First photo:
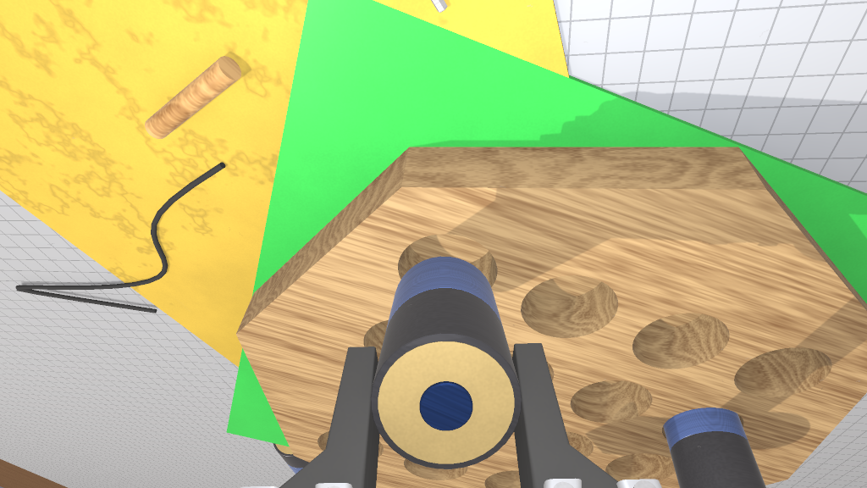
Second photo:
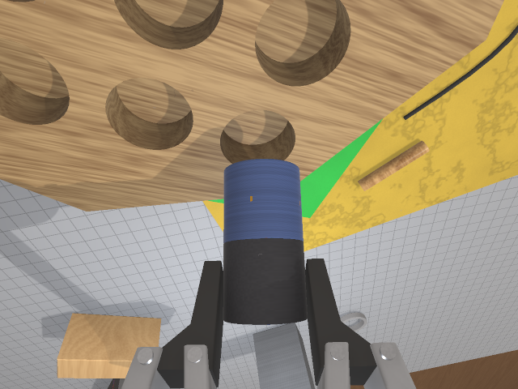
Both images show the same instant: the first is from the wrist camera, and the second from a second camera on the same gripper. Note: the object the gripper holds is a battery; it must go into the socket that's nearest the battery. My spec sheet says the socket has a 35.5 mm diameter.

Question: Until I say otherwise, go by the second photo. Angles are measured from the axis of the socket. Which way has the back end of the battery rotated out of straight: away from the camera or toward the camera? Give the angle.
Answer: Away from the camera, 28°

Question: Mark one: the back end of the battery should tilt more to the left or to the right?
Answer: right

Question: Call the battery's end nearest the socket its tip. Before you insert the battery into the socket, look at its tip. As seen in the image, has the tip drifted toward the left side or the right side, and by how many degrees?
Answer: The right side, 6 degrees

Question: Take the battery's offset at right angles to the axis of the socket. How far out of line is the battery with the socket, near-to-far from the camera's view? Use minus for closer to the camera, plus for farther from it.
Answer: +2 mm
